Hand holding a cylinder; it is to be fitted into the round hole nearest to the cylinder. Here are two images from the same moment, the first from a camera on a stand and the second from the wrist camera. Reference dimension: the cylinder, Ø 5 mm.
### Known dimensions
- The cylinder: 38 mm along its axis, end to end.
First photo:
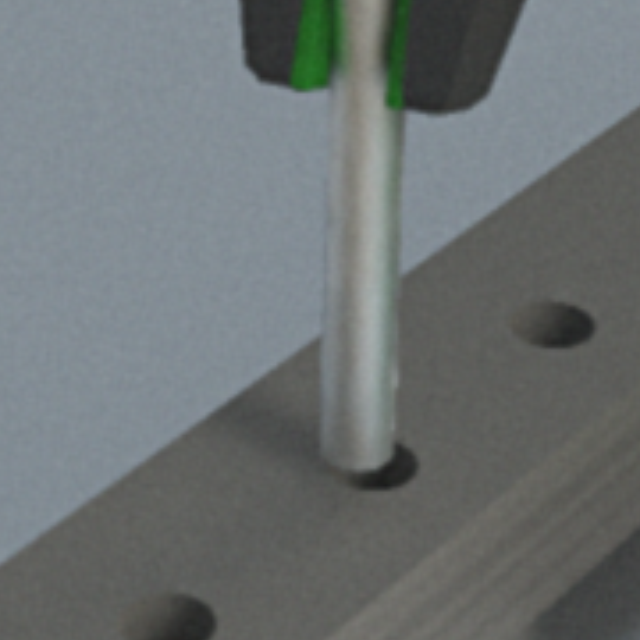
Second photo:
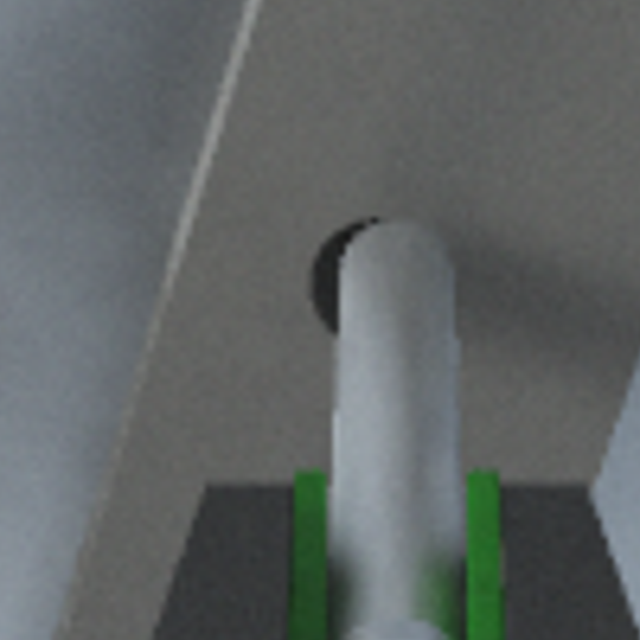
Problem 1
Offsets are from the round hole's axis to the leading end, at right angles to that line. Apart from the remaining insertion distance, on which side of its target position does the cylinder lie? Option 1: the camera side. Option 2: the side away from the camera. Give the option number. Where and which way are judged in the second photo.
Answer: 1

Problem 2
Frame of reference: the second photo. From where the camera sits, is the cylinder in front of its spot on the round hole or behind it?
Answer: in front

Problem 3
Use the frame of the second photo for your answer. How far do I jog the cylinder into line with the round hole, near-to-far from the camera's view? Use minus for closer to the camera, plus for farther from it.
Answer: +1 mm

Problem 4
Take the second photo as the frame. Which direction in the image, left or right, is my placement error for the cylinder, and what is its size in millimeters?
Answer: Right, 1 mm
